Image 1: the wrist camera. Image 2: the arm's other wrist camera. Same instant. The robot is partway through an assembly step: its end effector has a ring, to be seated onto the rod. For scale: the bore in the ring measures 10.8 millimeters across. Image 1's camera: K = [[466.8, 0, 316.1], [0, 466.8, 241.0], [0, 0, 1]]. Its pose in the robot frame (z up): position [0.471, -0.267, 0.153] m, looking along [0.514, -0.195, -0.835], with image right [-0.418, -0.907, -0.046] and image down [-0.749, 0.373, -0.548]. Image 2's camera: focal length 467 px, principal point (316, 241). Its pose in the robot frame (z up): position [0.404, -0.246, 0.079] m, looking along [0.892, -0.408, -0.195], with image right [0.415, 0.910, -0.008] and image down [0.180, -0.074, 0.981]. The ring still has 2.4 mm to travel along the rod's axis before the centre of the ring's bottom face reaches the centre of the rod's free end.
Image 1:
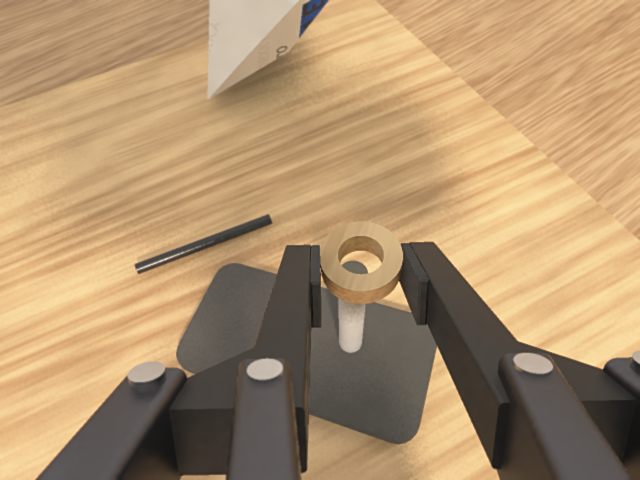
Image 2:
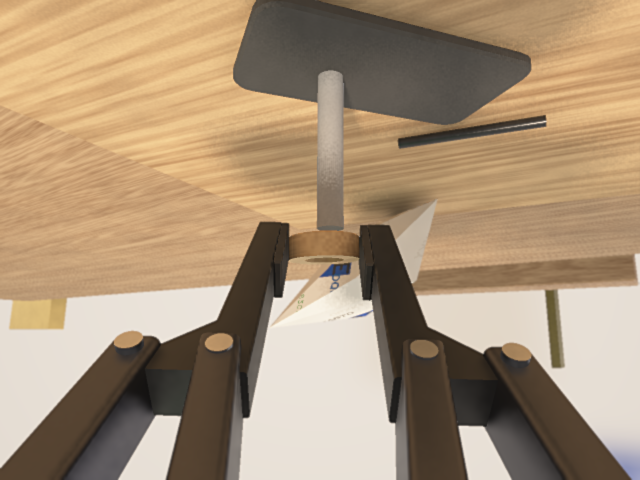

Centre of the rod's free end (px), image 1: (353, 273)
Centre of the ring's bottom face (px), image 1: (360, 269)
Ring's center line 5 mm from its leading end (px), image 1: (360, 258)
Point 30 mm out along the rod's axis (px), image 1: (356, 198)
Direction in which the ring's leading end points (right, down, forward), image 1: [0.07, 0.57, 0.82]
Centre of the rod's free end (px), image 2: (330, 228)
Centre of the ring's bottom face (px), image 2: (323, 237)
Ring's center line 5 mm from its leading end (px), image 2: (324, 254)
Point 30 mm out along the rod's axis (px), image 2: (330, 338)
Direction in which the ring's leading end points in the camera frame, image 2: [-0.02, -0.99, 0.17]
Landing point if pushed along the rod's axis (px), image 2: (323, 228)
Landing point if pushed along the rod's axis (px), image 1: (360, 273)
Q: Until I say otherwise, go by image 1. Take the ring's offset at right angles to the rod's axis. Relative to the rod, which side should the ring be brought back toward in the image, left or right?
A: Left
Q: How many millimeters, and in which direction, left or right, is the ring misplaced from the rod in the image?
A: 1.8 mm, right
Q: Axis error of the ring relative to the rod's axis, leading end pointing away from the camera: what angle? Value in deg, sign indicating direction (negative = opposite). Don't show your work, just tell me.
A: -1
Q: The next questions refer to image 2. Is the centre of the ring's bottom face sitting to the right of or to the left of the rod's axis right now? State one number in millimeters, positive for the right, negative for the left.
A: -1.8
